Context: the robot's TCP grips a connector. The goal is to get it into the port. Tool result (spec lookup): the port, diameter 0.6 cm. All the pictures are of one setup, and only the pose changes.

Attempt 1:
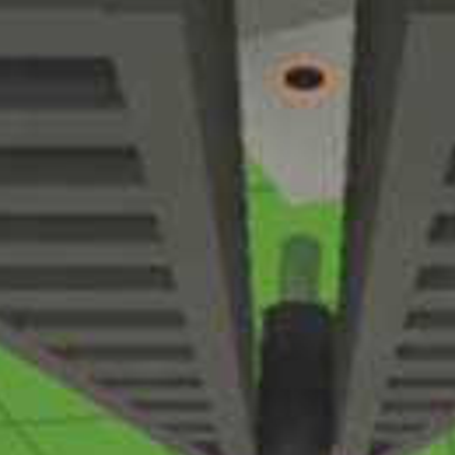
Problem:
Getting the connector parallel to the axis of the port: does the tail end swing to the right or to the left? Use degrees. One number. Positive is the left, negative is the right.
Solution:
-2
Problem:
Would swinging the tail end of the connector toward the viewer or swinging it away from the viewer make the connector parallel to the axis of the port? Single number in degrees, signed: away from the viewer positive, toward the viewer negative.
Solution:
-1
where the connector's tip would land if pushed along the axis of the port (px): (300, 70)
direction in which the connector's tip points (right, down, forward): [0.03, -0.95, 0.31]

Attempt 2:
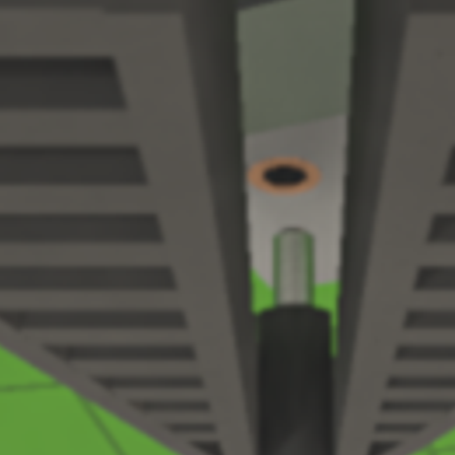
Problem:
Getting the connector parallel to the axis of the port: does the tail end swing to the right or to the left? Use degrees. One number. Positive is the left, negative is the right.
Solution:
1
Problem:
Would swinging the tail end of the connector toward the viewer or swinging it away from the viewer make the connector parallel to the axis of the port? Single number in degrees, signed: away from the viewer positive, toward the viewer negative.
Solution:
-8
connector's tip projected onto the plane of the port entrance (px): (293, 176)
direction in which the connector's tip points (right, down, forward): [-0.01, -0.98, 0.19]

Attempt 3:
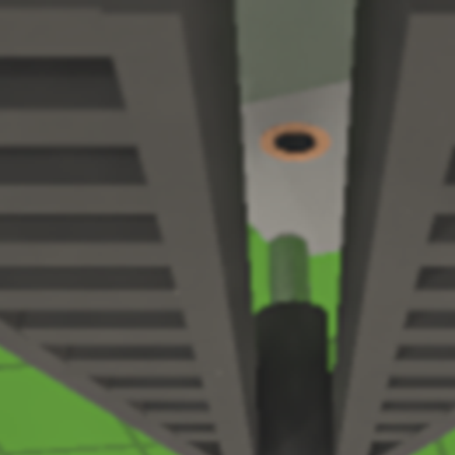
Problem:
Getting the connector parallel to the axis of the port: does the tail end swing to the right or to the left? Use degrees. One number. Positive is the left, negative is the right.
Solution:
2
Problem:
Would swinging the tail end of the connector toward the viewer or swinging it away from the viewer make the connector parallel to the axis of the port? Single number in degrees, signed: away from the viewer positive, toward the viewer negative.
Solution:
0
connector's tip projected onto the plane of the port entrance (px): (287, 144)
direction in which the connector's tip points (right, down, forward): [-0.04, -0.95, 0.32]

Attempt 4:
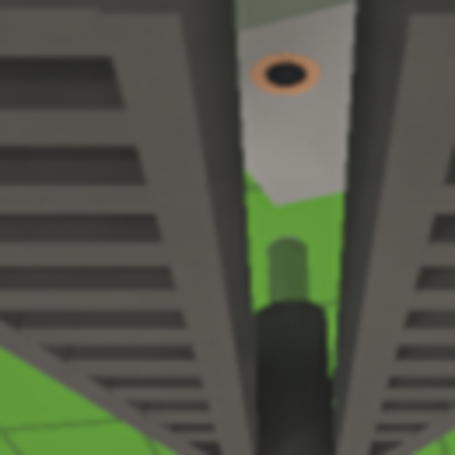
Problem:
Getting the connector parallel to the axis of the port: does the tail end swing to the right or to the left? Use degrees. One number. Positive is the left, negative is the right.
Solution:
2
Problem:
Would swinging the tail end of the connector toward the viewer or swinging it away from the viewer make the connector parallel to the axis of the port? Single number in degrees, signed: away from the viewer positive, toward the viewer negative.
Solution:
3
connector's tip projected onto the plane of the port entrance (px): (285, 90)
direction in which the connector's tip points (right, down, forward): [-0.04, -0.92, 0.38]

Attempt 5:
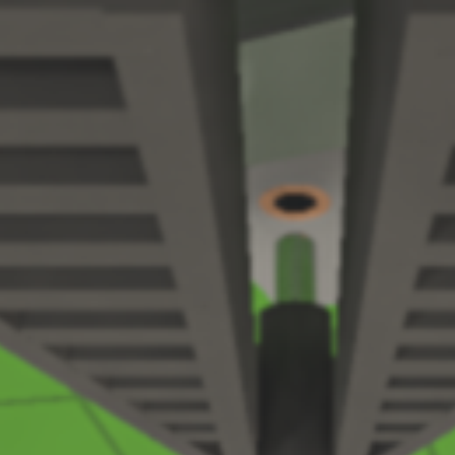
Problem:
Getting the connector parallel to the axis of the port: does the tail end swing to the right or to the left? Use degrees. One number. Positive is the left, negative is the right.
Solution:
0
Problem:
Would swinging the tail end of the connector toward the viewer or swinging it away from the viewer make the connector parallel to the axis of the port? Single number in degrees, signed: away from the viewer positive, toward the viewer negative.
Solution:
0
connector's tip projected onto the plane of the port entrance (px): (295, 202)
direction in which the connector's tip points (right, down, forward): [0.00, -0.95, 0.32]

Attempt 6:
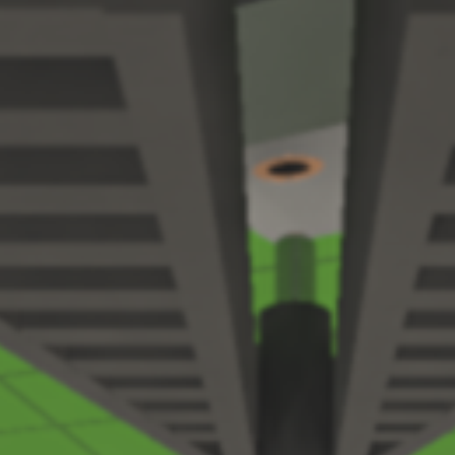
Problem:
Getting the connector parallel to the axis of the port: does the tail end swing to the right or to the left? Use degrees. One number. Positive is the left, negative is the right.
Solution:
-5
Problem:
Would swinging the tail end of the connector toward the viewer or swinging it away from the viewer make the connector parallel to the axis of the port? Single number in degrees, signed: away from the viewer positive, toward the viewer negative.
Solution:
11
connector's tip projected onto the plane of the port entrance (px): (287, 163)
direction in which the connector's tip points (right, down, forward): [0.00, -0.95, 0.32]

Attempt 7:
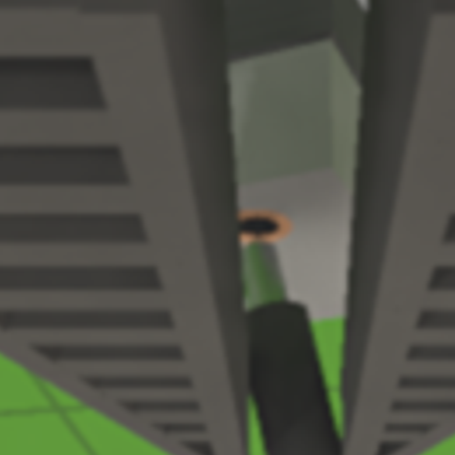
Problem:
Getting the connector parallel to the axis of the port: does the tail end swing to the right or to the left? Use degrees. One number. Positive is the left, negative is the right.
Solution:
12
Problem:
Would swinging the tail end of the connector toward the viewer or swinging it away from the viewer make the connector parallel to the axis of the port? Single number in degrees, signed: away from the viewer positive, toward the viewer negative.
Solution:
5
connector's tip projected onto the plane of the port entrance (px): (255, 220)
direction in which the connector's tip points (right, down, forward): [-0.21, -0.90, 0.38]

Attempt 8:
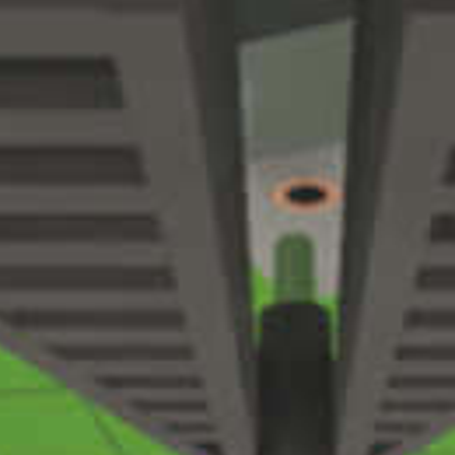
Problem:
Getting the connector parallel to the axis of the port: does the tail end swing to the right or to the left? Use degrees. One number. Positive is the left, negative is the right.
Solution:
0
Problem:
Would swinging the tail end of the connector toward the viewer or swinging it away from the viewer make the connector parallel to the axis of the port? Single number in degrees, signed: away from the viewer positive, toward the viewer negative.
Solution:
0
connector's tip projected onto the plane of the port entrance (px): (294, 172)
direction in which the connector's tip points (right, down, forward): [0.00, -0.95, 0.32]
